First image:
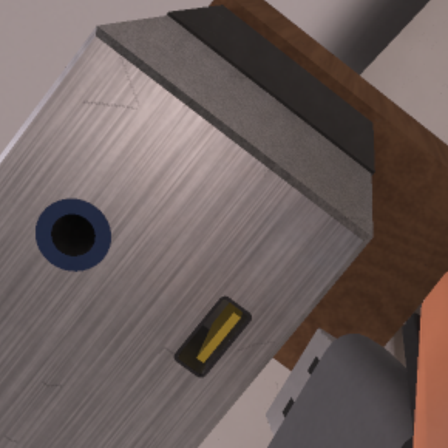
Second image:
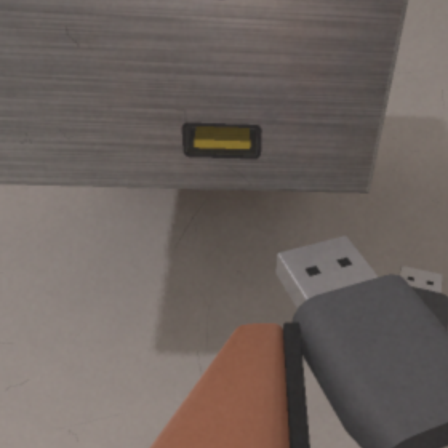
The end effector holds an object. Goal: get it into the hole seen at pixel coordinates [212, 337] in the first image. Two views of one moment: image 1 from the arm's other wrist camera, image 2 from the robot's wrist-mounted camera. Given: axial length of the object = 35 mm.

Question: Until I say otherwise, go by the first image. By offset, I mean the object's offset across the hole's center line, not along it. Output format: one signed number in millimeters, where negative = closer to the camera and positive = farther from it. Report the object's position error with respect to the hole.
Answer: -9.7
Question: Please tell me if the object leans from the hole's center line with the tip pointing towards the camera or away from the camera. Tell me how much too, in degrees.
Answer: away, 17 degrees
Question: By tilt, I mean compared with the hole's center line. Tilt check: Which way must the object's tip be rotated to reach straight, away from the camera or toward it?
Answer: The tip must be rotated 17° toward the camera.
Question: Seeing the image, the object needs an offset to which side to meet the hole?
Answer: The left
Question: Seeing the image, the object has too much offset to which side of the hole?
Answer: The right
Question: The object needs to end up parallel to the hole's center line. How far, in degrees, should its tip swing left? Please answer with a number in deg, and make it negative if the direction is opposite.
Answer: -13
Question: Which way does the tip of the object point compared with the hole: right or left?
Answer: Left
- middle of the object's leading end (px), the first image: (306, 379)
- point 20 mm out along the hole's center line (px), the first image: (176, 419)
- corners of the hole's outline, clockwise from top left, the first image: (224, 298), (249, 316), (201, 375), (176, 357)
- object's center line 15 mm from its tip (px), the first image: (337, 428)
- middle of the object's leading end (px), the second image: (310, 254)
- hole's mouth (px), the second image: (222, 141)
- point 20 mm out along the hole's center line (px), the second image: (219, 198)
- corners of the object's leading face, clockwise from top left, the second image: (276, 252), (346, 234), (342, 255), (275, 273)
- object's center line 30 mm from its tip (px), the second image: (415, 405)
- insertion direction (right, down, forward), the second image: [-0.05, -0.69, 0.72]
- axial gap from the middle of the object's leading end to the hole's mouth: 19.6 mm
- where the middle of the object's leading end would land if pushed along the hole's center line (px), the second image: (299, 194)
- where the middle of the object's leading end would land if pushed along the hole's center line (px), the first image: (317, 305)
